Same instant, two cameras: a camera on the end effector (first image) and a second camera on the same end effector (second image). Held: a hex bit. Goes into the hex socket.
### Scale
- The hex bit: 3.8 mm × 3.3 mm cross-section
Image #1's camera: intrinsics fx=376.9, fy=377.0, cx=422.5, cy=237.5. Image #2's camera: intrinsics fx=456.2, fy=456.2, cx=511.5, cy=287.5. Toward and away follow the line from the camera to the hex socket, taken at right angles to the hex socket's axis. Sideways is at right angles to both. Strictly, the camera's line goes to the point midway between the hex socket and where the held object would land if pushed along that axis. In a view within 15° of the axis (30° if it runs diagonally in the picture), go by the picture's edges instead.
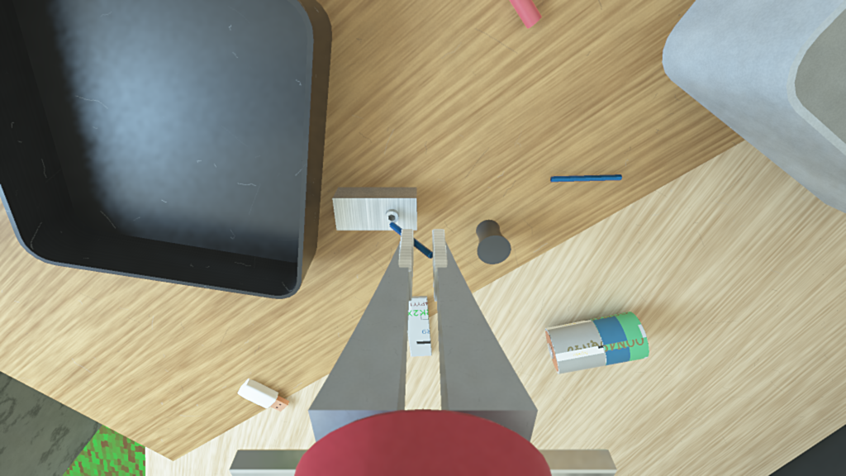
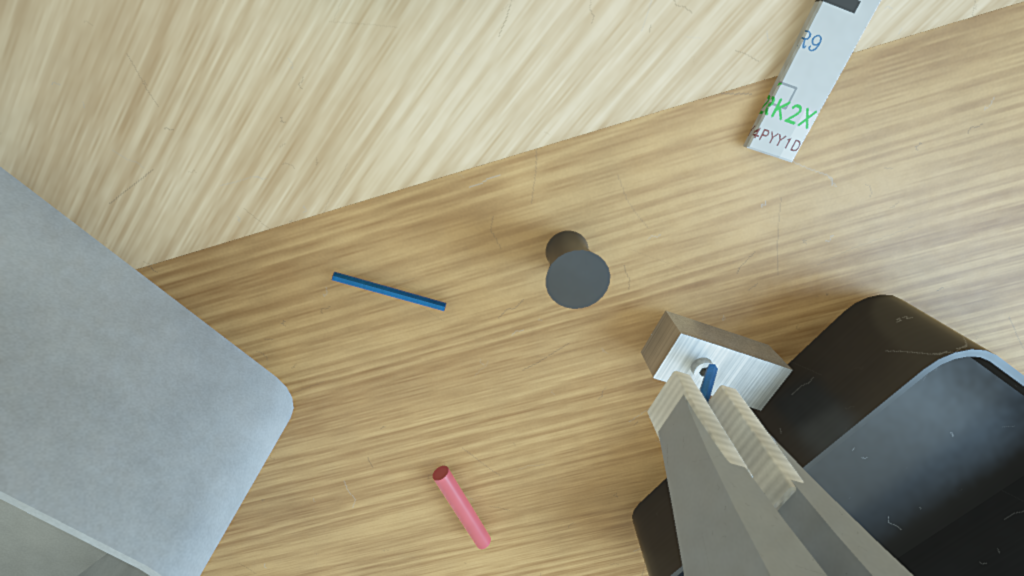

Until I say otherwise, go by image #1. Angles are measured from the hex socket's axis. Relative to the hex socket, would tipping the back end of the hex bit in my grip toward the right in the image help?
No

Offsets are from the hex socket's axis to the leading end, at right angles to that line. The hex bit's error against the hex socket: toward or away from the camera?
Away

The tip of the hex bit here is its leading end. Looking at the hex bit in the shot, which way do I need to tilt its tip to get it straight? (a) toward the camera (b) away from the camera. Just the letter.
a

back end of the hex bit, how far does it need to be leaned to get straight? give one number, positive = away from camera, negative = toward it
+8°

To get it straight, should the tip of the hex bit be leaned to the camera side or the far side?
Lean it 8° to the camera side.
